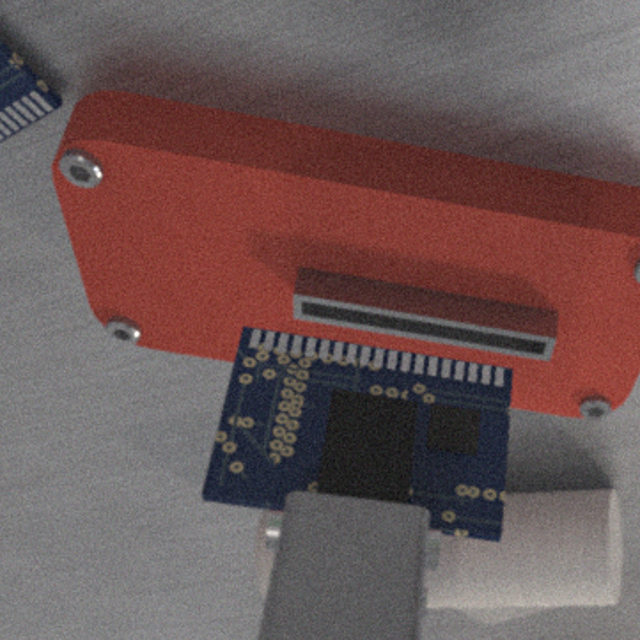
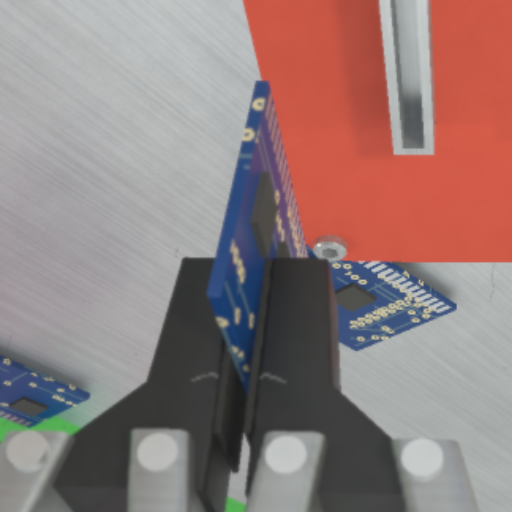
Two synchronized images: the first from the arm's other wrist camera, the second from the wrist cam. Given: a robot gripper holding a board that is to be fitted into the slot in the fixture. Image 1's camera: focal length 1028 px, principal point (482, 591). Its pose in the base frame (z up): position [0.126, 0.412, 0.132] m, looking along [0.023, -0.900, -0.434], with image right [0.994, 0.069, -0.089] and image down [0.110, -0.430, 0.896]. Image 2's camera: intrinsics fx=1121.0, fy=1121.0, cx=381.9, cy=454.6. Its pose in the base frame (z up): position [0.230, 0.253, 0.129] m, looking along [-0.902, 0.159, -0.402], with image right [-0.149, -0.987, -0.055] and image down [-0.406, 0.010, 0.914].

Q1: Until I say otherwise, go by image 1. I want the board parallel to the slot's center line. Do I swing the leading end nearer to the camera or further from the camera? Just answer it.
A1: nearer
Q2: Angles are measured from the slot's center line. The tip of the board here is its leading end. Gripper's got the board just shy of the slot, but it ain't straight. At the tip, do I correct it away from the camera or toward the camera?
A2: Toward
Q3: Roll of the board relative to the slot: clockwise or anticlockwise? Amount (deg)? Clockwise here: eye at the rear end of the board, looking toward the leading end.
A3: 0 deg
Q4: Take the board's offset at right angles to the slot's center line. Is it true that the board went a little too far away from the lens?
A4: No
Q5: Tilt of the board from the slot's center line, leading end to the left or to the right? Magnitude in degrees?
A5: left, 1 deg
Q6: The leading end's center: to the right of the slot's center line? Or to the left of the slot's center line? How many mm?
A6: left, 6.5 mm
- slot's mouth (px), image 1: (424, 328)
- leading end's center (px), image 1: (379, 350)
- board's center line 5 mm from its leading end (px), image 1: (375, 375)
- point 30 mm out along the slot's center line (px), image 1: (403, 477)
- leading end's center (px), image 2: (287, 186)
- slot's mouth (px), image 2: (406, 47)
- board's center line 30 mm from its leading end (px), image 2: (247, 381)
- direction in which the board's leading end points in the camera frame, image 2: [0.13, -0.90, 0.40]
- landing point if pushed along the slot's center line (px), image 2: (299, 80)
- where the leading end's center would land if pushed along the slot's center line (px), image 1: (395, 257)
